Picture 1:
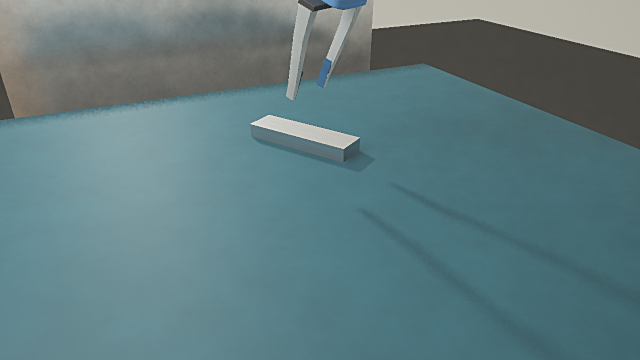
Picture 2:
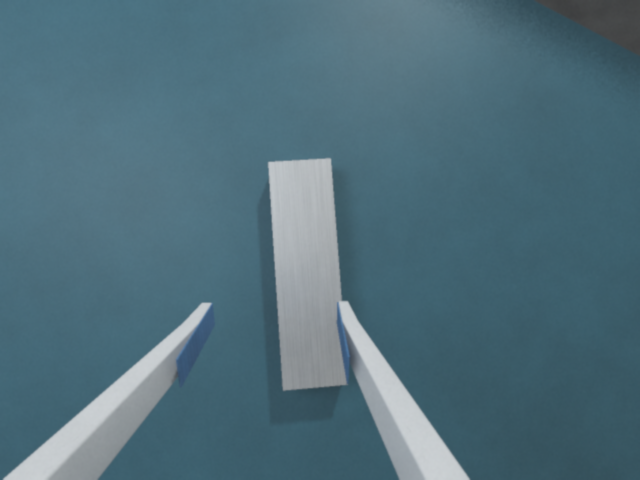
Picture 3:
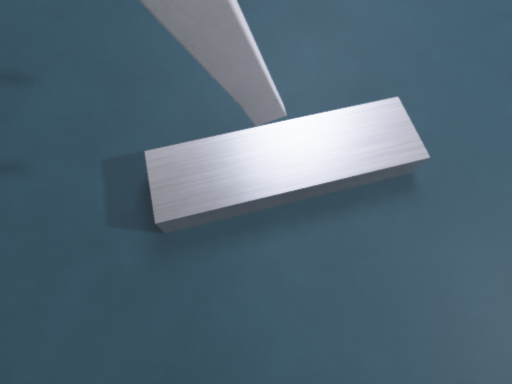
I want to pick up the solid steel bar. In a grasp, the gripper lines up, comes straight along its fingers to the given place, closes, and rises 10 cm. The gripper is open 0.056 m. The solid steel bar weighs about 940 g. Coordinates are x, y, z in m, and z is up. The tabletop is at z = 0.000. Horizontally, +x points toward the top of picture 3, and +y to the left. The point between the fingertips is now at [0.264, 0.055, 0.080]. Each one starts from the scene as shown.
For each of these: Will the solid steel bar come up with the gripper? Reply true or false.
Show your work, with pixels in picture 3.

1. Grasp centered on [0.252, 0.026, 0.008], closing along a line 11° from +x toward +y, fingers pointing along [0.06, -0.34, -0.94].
Open fingertips: [291, 124] and [315, 210]
Their height above the table: 0.008 m
Way in: clear.
The fingers overlap it by 0.013 m from their tips.
Width at the pads: 0.042 m
Once gripped, the pads press on it head-on.
Weight: about 940 g
Center of mass: [286, 162]
The pads can hold that.
Answer: true

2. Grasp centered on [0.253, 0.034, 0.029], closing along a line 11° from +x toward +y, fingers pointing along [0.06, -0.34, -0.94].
Open fingertips: [281, 100] and [306, 193]
Their height above the table: 0.029 m
Way in: clear.
Between the pads: nothing. They close 0.009 m short of it.
Answer: false

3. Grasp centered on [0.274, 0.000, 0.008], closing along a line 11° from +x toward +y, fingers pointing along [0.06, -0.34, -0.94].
Open fingertips: [330, 96] and [356, 174]
Their height above the table: 0.008 m
Way in: a finger hits the solid steel bar at [345, 168].
Answer: false

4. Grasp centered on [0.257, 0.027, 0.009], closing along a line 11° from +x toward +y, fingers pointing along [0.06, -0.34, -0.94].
Open fingertips: [289, 116] and [312, 200]
Their height above the table: 0.009 m
Way in: clear.
The fingers overlap it by 0.012 m from their tips.
Width at the pads: 0.043 m
Once gripped, the pads press on it head-on.
Weight: about 940 g
Center of mass: [286, 162]
The pads can hold that.
Answer: true

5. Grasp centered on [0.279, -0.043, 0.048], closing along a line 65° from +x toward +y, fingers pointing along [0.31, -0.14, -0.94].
Open fingertips: [394, 62] and [507, 100]
Their height above the table: 0.048 m
Way in: clear.
Between the pads: nothing. They close 0.029 m short of it.
Answer: false
